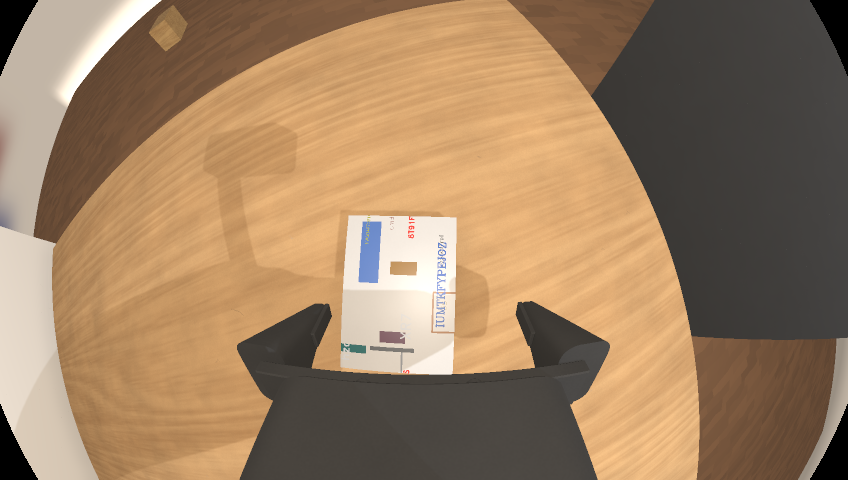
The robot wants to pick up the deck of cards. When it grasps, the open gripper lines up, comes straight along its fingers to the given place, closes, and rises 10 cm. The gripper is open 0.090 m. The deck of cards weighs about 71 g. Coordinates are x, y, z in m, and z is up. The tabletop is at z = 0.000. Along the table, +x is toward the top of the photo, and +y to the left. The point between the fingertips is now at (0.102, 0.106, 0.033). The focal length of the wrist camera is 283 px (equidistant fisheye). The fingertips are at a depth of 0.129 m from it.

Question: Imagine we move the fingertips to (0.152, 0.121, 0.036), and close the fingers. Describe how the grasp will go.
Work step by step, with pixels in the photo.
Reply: Open fingertips: (307, 211) and (483, 206)
Their height above the table: 0.036 m
Way in: clear.
Between the pads: nothing. They close 0.029 m to the side of it.
Answer: The fingers miss it, and close on air.

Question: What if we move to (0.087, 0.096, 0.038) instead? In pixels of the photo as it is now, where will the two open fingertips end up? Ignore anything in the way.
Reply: (346, 343) and (539, 339)

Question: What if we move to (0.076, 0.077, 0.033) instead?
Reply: (389, 365) and (569, 354)

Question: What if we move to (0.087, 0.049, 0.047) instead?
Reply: (450, 350) and (627, 330)
